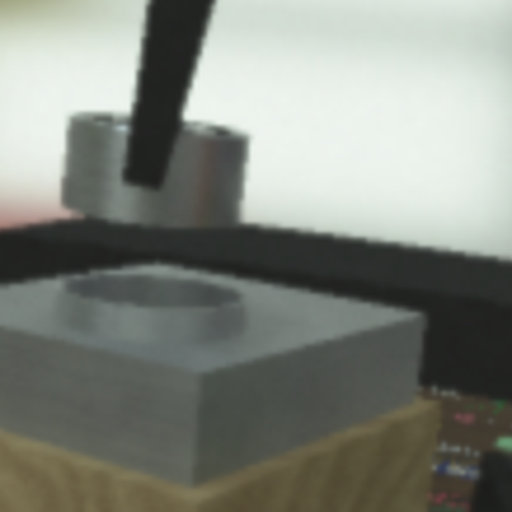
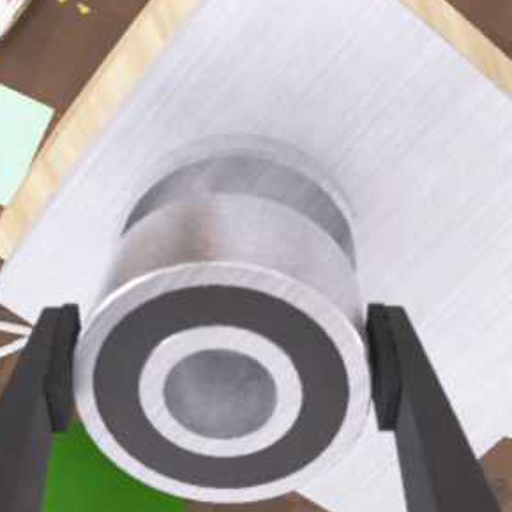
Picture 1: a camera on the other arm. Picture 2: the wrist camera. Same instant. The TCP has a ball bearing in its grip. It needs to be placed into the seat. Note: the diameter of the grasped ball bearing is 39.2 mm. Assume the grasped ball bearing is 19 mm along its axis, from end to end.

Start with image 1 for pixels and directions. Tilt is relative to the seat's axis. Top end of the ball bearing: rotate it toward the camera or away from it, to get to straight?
Away
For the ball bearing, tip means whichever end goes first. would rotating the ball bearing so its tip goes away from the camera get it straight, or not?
no
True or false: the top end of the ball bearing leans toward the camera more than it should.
True
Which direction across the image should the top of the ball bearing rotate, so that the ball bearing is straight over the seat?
Left
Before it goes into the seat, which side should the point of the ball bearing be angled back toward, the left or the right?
It should be angled back toward the right.
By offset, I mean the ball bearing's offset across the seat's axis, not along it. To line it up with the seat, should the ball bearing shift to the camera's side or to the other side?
the other side
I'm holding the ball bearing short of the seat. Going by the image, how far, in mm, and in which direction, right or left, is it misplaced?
1 mm, left
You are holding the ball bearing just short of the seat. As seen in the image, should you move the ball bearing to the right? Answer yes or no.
Yes
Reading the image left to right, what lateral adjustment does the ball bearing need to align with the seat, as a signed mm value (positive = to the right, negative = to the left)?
+1 mm
